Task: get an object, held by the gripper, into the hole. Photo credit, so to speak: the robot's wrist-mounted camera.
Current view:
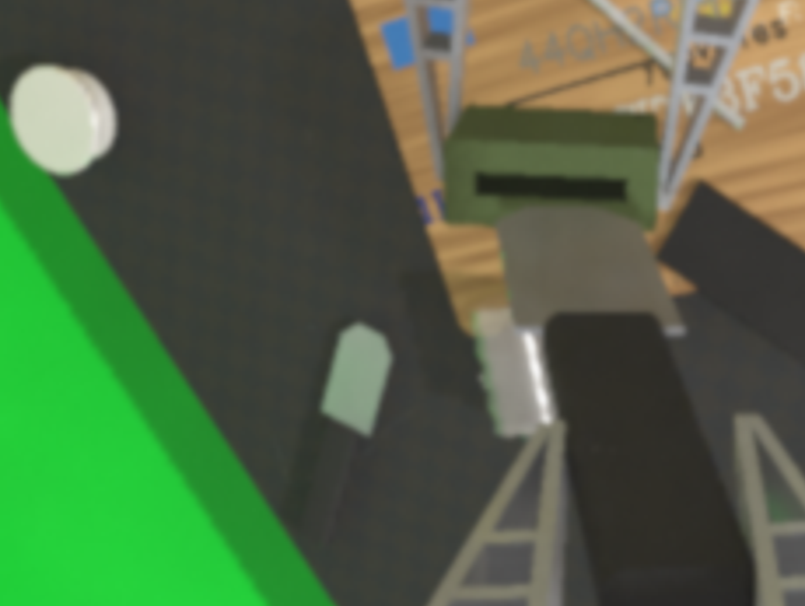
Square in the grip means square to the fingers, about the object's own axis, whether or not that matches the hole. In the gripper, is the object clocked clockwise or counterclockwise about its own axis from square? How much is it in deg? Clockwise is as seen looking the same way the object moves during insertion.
6° clockwise

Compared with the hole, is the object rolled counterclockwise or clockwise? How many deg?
2° clockwise

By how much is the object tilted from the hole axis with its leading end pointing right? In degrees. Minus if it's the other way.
-9

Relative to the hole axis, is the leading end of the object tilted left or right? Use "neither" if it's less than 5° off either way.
Left

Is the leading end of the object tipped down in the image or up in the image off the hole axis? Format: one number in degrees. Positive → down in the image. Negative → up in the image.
-7

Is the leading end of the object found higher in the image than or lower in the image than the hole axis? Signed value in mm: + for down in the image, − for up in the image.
0.2

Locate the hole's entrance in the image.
[550, 187]

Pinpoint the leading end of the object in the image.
[563, 208]

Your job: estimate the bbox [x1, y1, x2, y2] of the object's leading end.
[527, 206, 598, 210]

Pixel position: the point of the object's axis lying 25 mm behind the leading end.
[580, 264]

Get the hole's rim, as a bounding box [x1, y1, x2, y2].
[474, 172, 627, 202]

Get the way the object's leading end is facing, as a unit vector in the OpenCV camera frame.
[-0.17, -0.43, 0.89]

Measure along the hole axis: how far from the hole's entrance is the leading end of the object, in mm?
Can't tell exactly from nearly end-on: probably 0 to 28 mm. A side view would help.

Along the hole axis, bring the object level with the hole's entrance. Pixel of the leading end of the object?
[567, 188]
